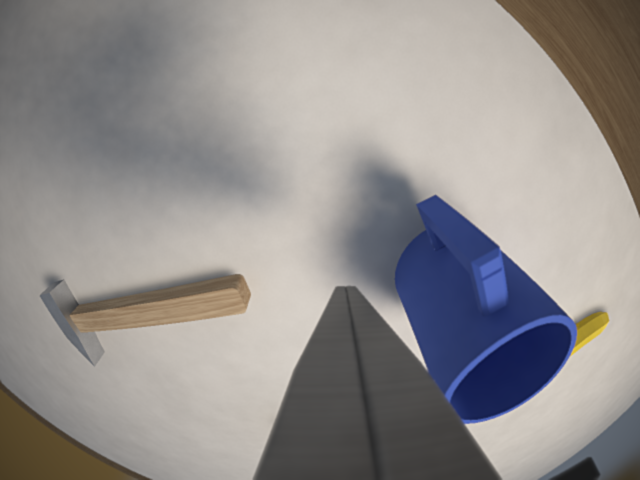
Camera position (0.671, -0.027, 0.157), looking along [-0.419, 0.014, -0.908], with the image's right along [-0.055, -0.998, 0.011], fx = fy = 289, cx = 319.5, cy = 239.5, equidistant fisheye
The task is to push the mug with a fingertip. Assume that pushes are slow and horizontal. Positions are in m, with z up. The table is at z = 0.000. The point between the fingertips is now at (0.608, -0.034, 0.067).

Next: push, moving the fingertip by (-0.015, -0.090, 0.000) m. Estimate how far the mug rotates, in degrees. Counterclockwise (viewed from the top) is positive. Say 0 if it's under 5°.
-44

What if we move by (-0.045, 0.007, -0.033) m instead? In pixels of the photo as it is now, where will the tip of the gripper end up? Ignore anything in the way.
(327, 323)

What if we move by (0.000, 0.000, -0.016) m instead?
(341, 270)

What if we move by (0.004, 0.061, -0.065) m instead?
(231, 226)

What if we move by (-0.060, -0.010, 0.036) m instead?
(373, 445)

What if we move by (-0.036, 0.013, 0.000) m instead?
(316, 357)

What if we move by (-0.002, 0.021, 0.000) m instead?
(290, 298)

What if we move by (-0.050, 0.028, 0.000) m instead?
(288, 376)
